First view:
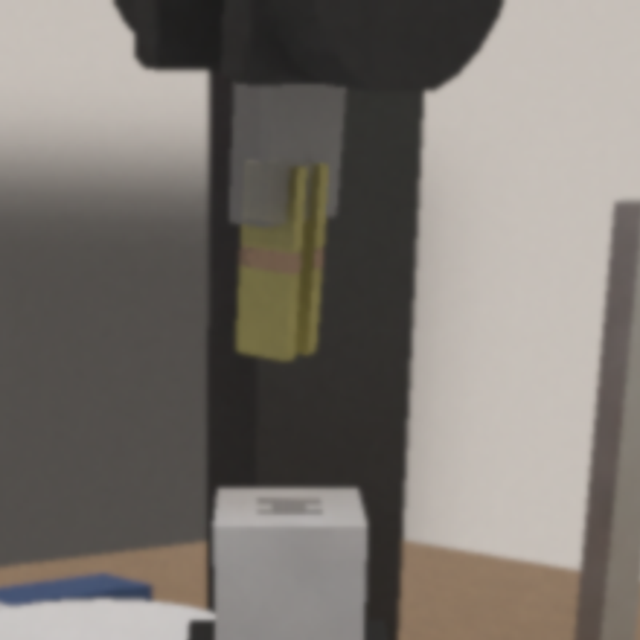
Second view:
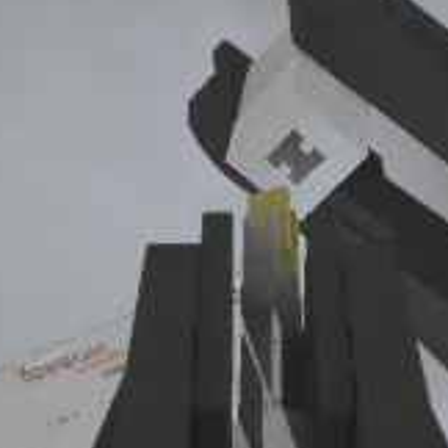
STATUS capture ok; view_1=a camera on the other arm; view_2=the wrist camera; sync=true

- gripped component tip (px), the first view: [276, 352]
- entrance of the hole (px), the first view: [289, 506]
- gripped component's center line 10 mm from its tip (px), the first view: [286, 174]
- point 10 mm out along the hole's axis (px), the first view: [290, 343]
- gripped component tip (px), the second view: [273, 206]
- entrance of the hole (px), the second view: [295, 158]
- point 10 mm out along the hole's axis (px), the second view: [287, 210]
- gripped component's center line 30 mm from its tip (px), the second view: [271, 415]
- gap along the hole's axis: 9.4 mm
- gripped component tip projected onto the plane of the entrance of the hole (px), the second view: [281, 158]
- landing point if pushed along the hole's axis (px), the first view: [275, 502]

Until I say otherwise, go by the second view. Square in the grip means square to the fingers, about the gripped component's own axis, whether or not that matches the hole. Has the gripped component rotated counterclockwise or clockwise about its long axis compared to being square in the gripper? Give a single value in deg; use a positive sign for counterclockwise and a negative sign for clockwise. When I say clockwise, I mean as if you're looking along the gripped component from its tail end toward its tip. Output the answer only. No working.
+18

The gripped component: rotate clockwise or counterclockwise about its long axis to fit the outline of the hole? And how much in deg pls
counterclockwise, 32 degrees

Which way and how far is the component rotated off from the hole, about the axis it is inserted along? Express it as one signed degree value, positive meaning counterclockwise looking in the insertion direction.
-32°
